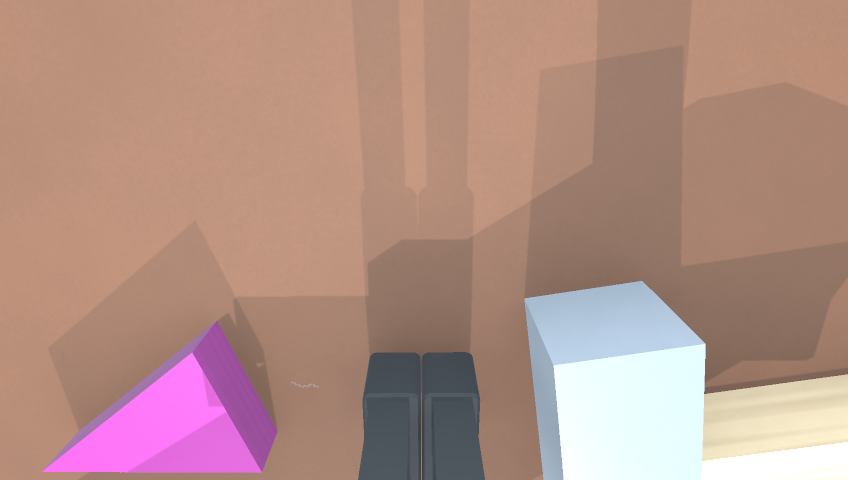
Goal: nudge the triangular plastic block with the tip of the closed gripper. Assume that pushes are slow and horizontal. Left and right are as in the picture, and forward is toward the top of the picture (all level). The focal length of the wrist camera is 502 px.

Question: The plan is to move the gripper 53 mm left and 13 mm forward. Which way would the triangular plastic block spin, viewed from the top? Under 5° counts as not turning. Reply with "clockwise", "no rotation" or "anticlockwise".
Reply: anticlockwise
